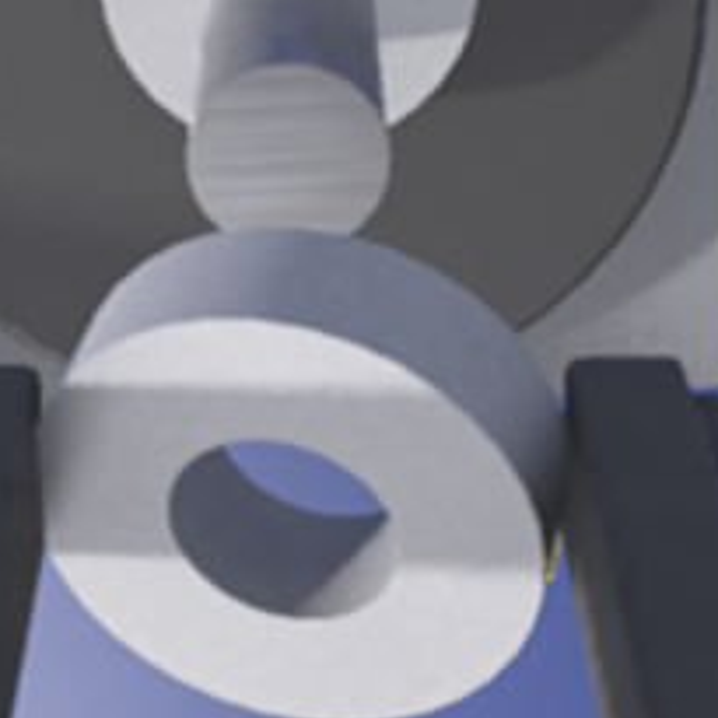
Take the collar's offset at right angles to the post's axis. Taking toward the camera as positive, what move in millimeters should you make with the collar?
9 mm

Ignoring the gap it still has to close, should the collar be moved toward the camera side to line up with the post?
Yes

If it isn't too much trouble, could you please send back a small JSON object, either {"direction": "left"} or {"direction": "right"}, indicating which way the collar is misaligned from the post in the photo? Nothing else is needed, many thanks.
{"direction": "right"}

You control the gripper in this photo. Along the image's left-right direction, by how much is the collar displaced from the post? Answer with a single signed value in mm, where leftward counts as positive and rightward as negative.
-2 mm

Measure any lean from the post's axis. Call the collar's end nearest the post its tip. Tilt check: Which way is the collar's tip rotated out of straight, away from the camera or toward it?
The tip is rotated 13° toward the camera.

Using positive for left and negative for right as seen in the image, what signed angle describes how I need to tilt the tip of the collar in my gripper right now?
16°

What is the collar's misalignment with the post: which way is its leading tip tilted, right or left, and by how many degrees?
Right, 16 degrees

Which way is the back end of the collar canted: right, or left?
It's canted left.
